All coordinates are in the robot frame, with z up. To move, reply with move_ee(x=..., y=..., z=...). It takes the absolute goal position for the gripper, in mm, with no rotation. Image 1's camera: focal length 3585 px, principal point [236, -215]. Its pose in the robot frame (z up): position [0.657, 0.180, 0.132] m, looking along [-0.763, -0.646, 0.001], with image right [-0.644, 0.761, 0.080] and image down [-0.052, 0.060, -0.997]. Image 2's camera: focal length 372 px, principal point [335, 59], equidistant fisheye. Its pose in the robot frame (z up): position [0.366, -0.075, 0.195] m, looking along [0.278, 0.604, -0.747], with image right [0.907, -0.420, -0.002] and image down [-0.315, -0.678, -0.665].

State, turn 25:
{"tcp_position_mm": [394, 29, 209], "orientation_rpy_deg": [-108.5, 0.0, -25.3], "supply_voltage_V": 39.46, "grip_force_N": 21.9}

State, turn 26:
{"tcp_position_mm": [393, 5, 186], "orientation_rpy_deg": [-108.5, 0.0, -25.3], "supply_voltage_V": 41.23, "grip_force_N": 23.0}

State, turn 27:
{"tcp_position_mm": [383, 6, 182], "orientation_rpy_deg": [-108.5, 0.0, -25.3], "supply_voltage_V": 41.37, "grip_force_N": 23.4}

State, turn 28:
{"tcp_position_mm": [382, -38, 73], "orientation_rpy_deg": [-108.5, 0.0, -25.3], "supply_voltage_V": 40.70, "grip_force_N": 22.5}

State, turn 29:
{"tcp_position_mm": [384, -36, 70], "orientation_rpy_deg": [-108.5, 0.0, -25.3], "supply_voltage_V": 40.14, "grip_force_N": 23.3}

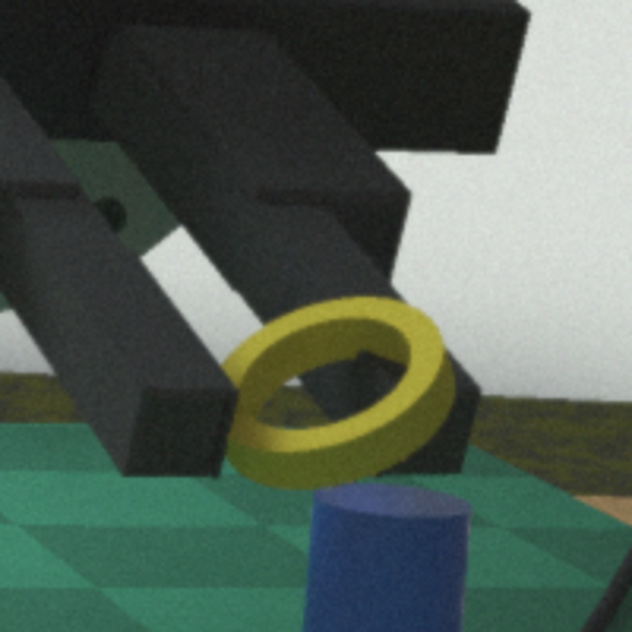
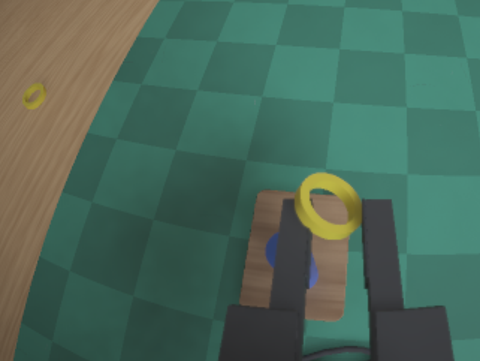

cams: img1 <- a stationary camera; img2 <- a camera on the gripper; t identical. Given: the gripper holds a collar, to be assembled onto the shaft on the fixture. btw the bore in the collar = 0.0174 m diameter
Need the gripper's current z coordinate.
70 mm
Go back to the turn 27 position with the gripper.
move_ee(x=383, y=6, z=182)
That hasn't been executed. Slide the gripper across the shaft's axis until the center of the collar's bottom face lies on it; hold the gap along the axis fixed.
move_ee(x=366, y=-42, z=70)
